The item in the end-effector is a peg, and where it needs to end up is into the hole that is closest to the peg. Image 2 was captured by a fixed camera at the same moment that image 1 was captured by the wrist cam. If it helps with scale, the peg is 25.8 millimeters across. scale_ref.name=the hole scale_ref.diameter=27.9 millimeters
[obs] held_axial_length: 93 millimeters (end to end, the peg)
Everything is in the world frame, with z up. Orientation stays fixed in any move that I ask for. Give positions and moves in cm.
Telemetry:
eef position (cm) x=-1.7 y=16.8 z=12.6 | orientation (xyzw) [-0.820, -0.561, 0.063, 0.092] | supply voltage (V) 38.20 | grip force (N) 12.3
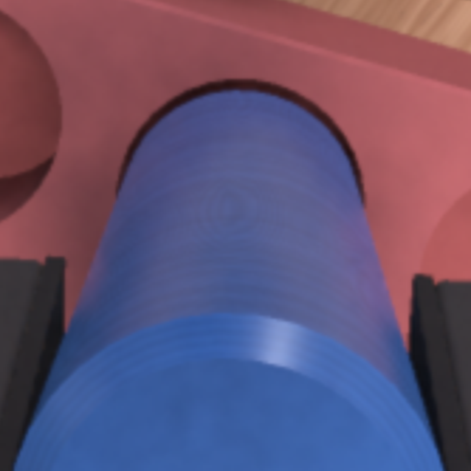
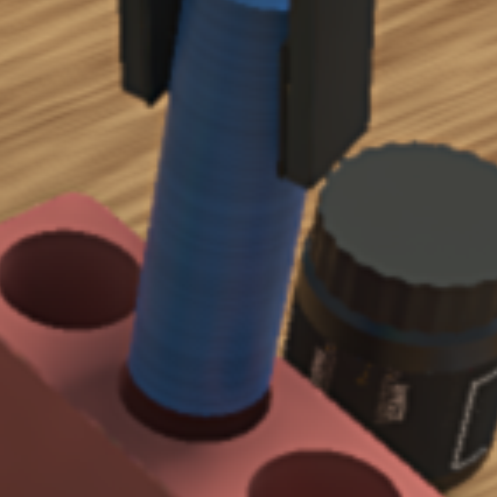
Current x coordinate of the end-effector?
-1.7
